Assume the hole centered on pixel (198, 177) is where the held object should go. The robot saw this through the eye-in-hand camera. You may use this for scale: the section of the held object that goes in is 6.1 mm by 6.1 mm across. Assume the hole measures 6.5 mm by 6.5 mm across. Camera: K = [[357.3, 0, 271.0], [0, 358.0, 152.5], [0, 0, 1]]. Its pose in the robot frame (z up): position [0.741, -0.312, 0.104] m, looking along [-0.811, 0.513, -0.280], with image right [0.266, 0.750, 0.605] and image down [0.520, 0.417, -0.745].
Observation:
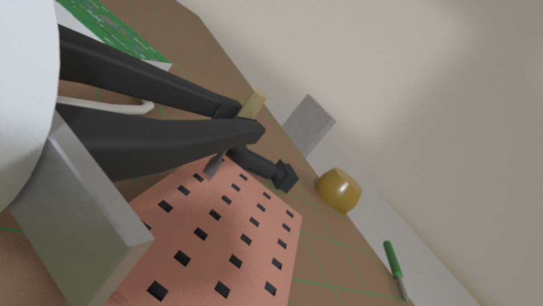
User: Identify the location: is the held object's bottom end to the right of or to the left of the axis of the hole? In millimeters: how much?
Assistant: right, 3.1 mm
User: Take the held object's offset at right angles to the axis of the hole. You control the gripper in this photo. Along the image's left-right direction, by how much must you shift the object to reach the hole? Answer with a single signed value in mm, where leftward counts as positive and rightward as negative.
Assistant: +3.1 mm
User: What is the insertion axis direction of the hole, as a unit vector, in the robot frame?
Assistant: [0.00, 0.00, -1.00]
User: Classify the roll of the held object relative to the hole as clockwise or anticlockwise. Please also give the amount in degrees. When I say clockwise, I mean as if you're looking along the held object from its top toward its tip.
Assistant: Unclear from this view: somewhere between 9° clockwise and 34° anticlockwise. A closer look or another angle would help.
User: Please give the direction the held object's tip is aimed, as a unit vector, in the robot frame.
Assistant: [0.01, 0.07, -1.00]
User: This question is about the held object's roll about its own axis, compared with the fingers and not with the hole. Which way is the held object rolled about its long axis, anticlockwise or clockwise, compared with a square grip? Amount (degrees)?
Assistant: Can't tell exactly from this view: somewhere between 3° anticlockwise and 46° anticlockwise. I'd look again from closer, or from another side.
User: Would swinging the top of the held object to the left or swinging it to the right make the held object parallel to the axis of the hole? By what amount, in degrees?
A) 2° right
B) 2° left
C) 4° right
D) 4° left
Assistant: C
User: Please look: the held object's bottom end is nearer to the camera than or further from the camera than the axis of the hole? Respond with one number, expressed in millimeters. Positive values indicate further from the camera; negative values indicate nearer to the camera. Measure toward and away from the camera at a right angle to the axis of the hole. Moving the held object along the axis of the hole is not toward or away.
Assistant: -7.0
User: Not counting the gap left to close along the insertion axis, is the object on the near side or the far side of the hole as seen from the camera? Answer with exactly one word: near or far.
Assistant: near
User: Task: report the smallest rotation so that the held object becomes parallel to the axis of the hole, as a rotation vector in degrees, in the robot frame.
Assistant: [-4, 0, 0]
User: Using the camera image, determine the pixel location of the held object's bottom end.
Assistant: [208, 173]
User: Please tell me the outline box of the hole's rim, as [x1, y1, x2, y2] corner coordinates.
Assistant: [192, 172, 204, 182]
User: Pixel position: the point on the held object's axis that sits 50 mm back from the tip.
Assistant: [255, 100]
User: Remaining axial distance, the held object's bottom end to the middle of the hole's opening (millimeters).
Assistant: 9.2 mm
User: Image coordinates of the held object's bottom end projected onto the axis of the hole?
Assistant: [207, 166]
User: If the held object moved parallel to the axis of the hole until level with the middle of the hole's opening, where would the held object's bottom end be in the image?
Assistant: [199, 185]
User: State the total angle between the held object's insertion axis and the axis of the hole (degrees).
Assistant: 4°
